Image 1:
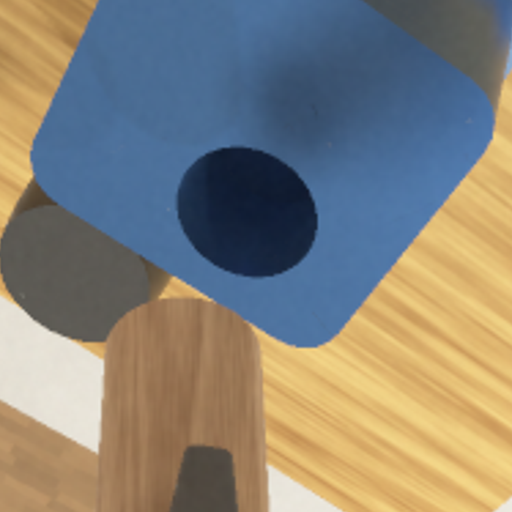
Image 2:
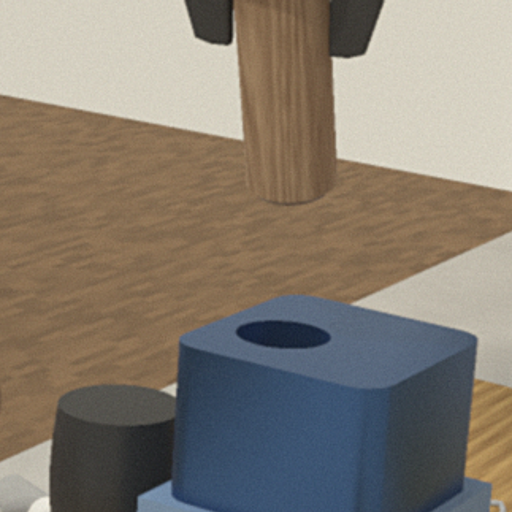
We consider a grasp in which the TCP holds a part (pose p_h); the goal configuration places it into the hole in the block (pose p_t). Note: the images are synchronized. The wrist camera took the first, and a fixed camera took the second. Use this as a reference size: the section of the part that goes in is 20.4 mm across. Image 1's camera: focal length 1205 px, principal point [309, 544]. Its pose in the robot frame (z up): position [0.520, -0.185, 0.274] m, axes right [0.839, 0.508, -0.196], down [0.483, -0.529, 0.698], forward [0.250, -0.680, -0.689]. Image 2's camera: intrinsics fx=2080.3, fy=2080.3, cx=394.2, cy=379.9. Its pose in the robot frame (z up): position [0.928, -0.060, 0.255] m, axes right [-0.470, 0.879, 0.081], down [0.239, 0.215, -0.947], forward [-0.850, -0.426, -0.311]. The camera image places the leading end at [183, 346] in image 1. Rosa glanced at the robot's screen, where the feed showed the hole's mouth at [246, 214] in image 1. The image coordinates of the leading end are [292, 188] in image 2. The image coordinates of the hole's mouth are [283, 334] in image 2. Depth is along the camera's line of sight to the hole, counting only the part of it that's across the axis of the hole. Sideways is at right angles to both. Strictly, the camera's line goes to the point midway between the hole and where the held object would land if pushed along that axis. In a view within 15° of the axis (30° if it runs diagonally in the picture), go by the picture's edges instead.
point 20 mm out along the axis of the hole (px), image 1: [213, 287]
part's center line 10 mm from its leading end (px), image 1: [183, 400]
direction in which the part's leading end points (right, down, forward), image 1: [-0.06, -0.79, 0.61]
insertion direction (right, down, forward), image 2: [-0.08, 0.95, 0.31]
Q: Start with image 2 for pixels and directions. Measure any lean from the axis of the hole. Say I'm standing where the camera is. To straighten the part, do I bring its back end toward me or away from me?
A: Away
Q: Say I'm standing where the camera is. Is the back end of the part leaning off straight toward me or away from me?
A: Toward
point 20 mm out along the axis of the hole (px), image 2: [289, 249]
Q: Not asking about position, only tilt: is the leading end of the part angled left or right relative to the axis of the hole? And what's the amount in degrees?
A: 6° right
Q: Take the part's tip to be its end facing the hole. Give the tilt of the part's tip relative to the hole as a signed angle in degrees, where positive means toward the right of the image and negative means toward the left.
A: +6°
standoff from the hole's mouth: 34 mm
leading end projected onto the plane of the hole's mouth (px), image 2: [282, 333]
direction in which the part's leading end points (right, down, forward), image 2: [0.02, 0.84, 0.55]
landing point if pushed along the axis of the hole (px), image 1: [244, 215]
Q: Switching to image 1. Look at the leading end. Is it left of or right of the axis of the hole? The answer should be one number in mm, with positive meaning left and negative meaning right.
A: 0
